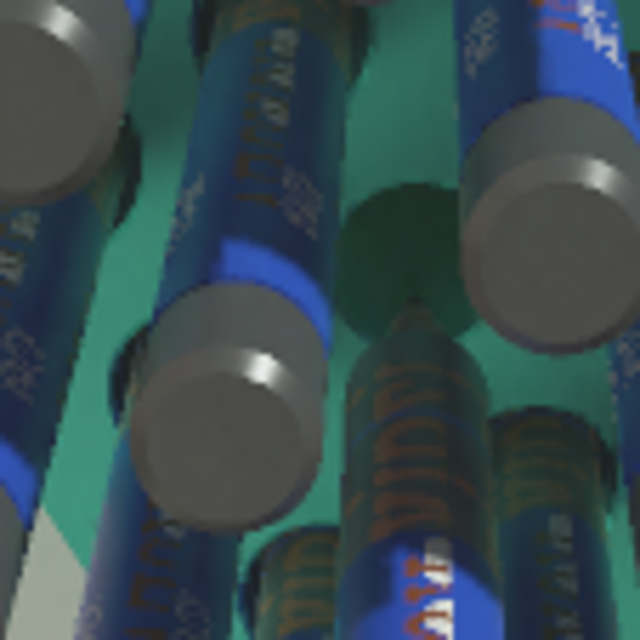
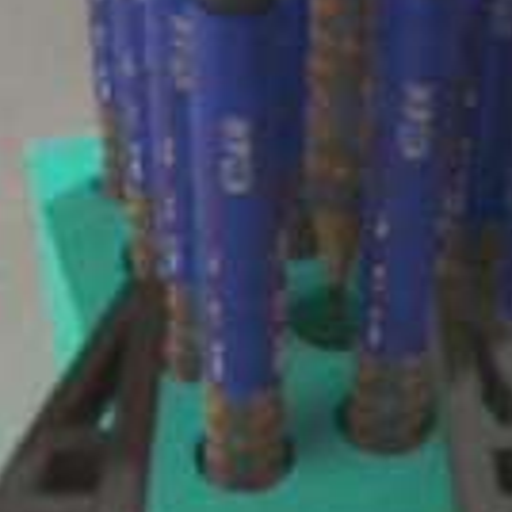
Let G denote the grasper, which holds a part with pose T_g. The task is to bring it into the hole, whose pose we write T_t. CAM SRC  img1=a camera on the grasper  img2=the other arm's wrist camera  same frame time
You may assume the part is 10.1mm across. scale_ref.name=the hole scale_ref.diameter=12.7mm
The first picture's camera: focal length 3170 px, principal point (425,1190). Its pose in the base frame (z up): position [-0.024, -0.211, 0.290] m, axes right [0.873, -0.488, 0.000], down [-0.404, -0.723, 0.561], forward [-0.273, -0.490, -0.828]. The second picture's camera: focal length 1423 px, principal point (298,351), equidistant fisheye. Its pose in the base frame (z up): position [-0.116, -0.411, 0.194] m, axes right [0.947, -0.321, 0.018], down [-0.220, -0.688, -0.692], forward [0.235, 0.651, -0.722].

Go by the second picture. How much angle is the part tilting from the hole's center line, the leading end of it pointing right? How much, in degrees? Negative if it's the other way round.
0

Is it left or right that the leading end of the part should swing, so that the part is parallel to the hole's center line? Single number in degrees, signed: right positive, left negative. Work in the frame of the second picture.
0

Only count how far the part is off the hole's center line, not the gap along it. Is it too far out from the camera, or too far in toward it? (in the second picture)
Too far in toward the camera, 1 mm.

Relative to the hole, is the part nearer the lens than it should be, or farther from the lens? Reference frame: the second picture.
Nearer
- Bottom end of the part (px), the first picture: (415,301)
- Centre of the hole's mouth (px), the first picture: (415,269)
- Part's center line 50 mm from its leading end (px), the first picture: (419,570)
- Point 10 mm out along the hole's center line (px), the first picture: (415,313)
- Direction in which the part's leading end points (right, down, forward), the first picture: [-0.01, -0.56, 0.83]
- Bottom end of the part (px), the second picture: (335,305)
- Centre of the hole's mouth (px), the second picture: (336,317)
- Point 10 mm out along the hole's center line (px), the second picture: (338,265)
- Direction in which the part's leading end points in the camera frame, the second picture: [-0.03, 0.69, 0.72]
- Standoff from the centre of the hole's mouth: 4 mm
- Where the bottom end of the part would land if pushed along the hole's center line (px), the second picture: (334,323)
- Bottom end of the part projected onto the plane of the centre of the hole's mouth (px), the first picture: (415,285)
